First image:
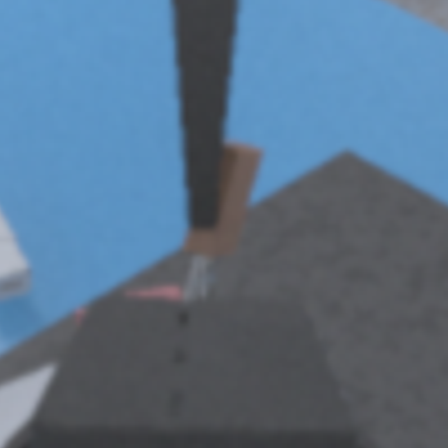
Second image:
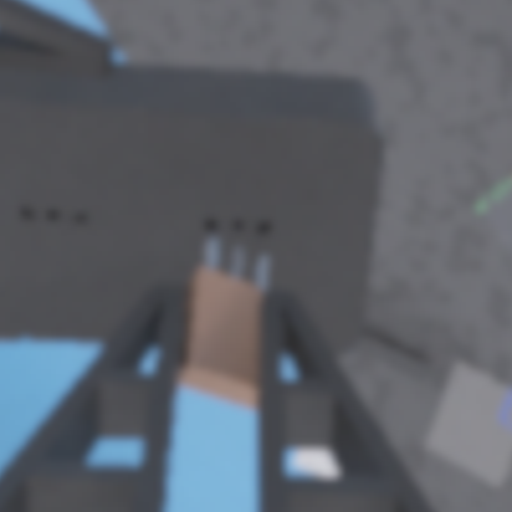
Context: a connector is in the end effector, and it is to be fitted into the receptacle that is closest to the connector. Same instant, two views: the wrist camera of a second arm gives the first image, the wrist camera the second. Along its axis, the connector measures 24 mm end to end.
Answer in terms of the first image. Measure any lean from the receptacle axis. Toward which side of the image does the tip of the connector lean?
Left
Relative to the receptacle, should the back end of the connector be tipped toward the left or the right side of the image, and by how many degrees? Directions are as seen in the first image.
Toward the left side, 14.2 degrees
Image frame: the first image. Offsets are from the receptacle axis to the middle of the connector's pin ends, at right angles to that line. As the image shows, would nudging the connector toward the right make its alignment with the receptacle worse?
Yes
